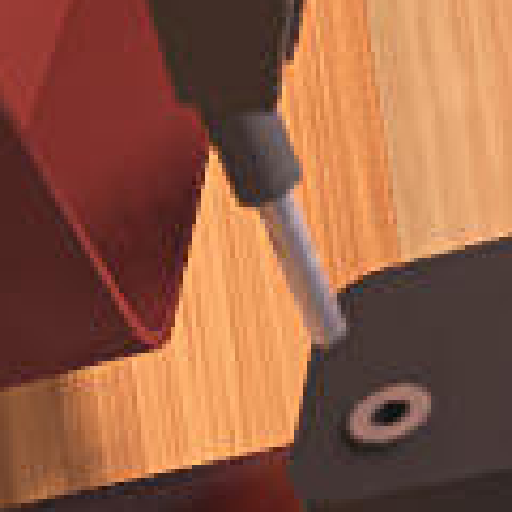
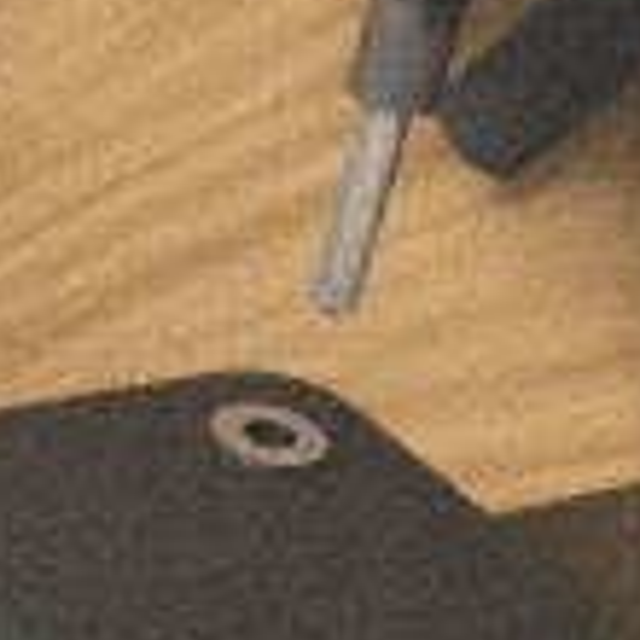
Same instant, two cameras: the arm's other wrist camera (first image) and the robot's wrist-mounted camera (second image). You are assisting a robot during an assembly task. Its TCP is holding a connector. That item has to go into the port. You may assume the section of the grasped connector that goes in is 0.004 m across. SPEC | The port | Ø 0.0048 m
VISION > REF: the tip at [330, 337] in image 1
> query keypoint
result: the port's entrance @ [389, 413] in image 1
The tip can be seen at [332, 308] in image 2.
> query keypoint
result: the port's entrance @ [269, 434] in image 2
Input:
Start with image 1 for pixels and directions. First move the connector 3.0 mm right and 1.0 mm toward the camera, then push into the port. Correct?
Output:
Yes. It's already straight, so go ahead.
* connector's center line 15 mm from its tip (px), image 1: [280, 213]
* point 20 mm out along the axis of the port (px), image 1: [330, 259]
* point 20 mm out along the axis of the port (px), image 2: [328, 209]
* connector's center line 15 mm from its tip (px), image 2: [380, 134]
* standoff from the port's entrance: 11.1 mm
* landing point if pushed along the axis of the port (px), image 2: [300, 428]
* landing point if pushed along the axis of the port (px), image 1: [363, 419]
